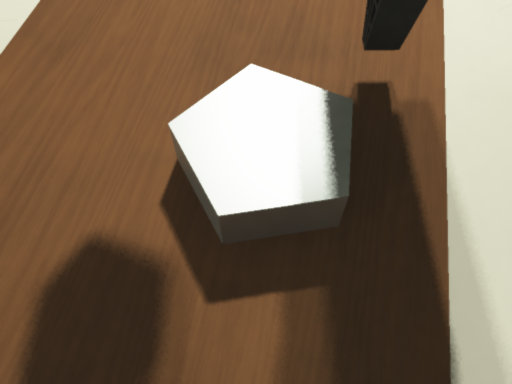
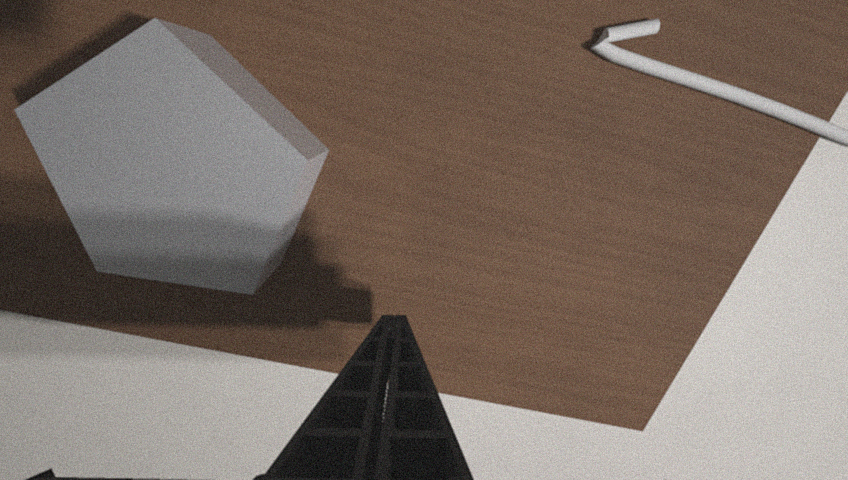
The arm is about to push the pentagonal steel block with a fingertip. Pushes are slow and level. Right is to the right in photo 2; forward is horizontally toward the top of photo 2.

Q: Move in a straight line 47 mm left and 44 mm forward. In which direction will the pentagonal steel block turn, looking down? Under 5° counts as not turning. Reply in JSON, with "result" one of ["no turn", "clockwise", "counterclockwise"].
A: {"result": "no turn"}

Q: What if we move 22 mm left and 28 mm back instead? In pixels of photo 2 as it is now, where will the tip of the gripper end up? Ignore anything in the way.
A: (343, 393)
